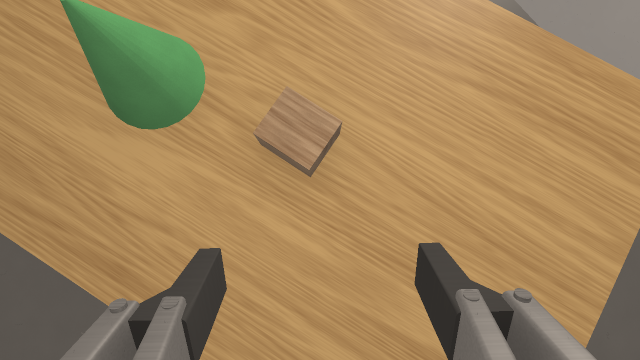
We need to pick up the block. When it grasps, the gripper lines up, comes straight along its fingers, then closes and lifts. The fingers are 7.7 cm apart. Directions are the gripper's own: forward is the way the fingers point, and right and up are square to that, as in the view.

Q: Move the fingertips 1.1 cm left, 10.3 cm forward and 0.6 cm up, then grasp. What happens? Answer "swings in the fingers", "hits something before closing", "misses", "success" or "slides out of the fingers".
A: slides out of the fingers
